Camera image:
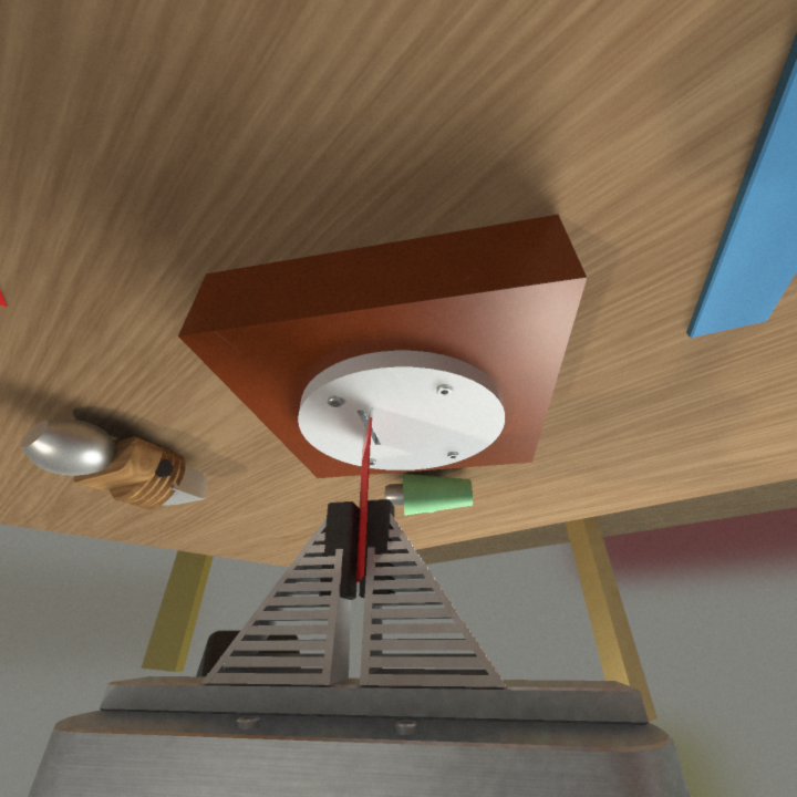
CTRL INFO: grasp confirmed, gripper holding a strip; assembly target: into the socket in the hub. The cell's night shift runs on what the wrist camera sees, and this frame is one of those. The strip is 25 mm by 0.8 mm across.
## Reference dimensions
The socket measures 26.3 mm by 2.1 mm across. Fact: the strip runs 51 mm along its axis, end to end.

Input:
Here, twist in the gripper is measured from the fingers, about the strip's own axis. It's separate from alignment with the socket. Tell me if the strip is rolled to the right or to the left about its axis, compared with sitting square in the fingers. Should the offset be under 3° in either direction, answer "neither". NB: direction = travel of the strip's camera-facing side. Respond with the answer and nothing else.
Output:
right

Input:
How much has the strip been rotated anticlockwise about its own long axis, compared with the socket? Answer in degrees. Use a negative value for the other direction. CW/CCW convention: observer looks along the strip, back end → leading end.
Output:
-21

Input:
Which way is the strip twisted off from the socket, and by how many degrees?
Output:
Clockwise, 21°

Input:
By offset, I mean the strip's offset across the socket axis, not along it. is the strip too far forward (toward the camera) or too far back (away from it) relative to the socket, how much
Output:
too far forward, 3.5 mm

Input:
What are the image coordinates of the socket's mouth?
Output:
[369, 429]

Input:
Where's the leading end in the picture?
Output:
[367, 425]

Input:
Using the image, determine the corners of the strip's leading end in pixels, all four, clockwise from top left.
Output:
[370, 407], [372, 407], [364, 440], [362, 439]

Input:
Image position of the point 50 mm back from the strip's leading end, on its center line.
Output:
[358, 576]

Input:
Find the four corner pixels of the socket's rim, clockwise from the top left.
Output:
[357, 410], [363, 410], [380, 444], [375, 444]

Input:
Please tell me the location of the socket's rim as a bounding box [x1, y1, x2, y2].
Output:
[357, 410, 380, 444]

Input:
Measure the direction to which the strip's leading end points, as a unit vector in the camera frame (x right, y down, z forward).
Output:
[0.00, -0.84, 0.55]

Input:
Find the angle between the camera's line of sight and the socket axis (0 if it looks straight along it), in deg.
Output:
61°

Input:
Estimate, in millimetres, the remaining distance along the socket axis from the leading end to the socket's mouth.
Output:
0.3 mm

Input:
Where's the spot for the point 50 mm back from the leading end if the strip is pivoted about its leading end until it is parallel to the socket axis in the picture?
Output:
[359, 576]

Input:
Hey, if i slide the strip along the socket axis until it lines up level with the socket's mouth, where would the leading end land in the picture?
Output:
[367, 424]

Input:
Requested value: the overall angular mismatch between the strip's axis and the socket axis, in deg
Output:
1°
